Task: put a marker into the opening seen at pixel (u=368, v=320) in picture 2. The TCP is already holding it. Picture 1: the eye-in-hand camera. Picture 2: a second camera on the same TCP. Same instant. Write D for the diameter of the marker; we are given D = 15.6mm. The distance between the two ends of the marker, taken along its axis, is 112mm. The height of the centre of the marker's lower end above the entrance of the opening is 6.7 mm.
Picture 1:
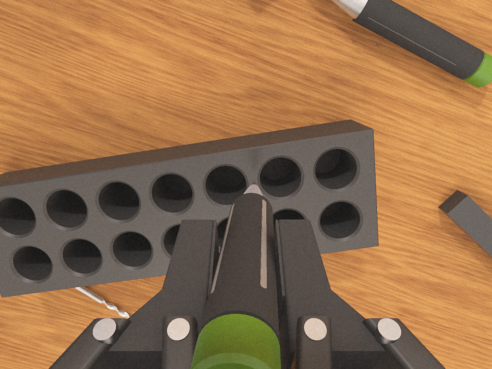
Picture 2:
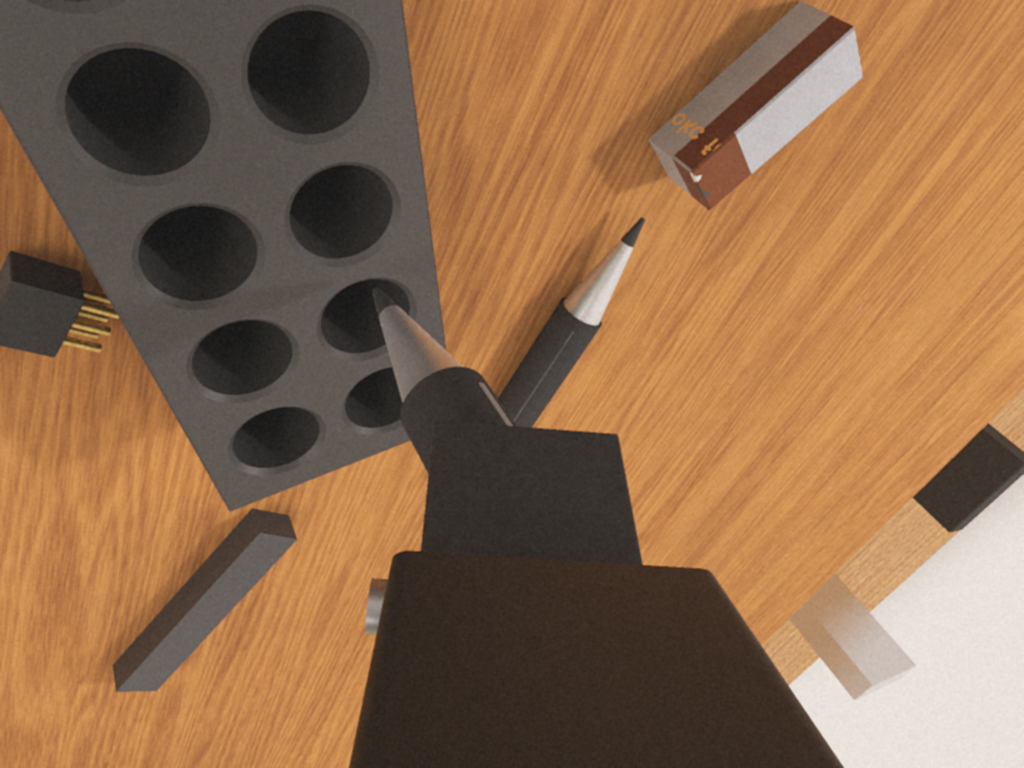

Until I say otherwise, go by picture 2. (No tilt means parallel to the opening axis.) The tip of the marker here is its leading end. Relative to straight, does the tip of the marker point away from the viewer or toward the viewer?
away
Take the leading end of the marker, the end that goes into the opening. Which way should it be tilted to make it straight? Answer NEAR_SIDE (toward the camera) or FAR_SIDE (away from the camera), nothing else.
NEAR_SIDE
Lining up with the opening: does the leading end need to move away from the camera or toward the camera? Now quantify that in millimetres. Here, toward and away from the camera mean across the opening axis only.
away, 12 mm
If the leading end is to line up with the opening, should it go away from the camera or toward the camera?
away
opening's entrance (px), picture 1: (280, 178)
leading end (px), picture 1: (254, 183)
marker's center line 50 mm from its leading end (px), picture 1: (249, 230)
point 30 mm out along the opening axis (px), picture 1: (288, 199)
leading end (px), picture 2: (376, 291)
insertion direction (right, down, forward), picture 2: [-0.44, -0.65, 0.61]
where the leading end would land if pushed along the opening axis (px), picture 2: (365, 272)
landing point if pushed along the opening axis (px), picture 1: (253, 179)
